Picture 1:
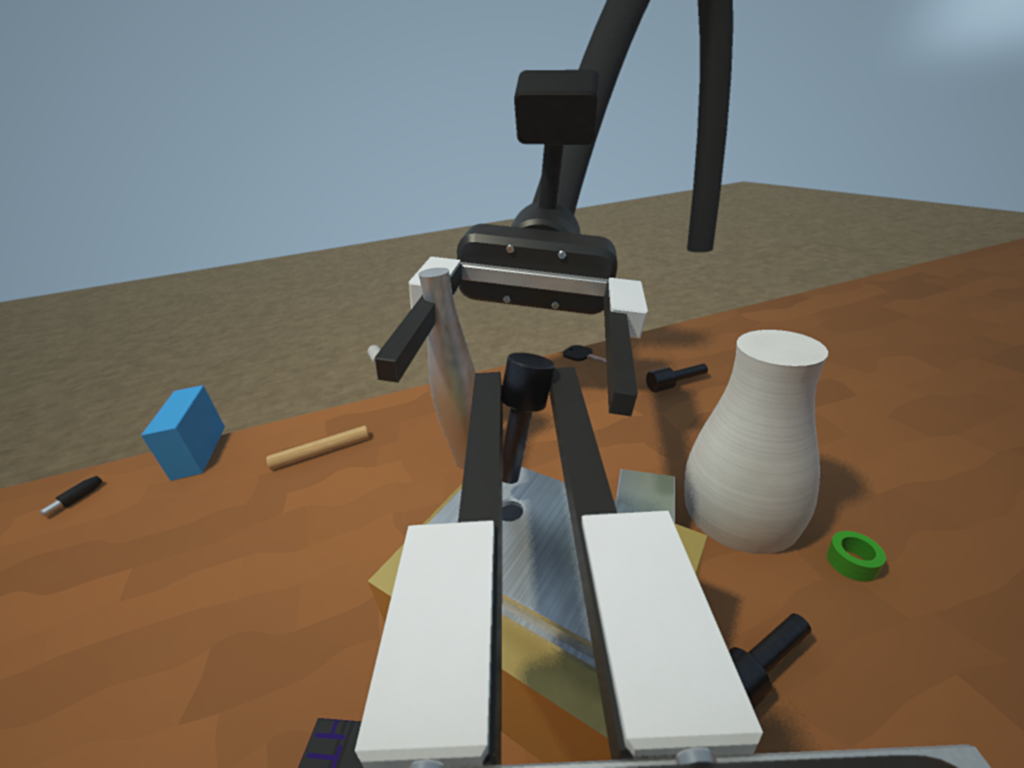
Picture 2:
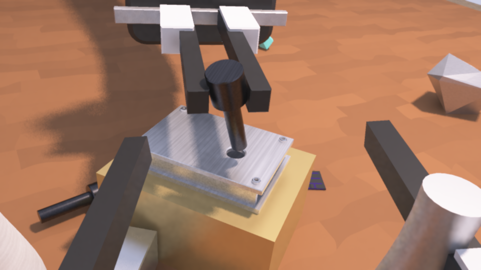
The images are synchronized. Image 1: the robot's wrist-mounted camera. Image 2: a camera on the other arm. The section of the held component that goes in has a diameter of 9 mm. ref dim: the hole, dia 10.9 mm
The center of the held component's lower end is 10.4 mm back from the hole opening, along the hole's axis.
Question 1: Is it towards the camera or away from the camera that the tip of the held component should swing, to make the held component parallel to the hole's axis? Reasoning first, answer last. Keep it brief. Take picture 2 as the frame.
If it were straight, the held component would be seen about 56° from end-on
It's seen about 42° from end-on
Its top leans 56 - 42 = 14° towards the camera, so its tip points away from the camera
=> Towards
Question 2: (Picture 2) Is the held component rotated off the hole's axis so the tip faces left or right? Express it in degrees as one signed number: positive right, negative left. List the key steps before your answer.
Tip at (239, 144)
50 mm back along its center line: (224, 72)
If it were straight, that would be at (248, 58)
The difference has a component of 22.6 px left
At about 2.16 px/mm, that's 22.6 / 2.16 = 10.5 mm
Its top leans asin(10.5 / 50) = 12° that way, so its tip points right
=> +12
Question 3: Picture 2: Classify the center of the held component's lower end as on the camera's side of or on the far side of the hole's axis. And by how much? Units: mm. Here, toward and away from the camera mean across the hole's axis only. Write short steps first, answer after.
Picture 2: tip at (239, 144), hole at (235, 152)
Picture 1: tip at (508, 477), hole at (509, 509)
Let g be the gap along the axis, d the offset away from picture 2's camera, and s the offset to the right in picture 2
s ≈ 1.5 mm
In picture 2 it looks 4.2 mm out along the axis: 0.82 g + 0.58 d = 4.2
In picture 1 it looks 12.5 mm out along the axis: 0.68 g - 0.69 d + 0.22 s = 12.5
Solving: g = 10.4 mm, d = -7.4 mm
=> Camera's side, 7.4 mm
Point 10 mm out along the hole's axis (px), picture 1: (507, 491)
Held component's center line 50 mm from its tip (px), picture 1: (531, 361)
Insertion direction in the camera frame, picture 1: [0.09, 0.86, 0.50]
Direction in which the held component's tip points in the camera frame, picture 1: [-0.17, 0.93, 0.32]
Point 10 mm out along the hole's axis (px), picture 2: (237, 137)
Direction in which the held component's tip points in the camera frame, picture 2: [0.13, 0.68, 0.72]
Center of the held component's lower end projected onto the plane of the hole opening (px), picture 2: (237, 160)
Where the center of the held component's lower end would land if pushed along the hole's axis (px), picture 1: (510, 495)
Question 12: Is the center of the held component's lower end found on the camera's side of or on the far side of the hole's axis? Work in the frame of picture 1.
Far side
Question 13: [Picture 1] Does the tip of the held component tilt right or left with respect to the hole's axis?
Left
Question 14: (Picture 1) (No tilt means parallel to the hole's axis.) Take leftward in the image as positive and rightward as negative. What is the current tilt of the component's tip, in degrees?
16°
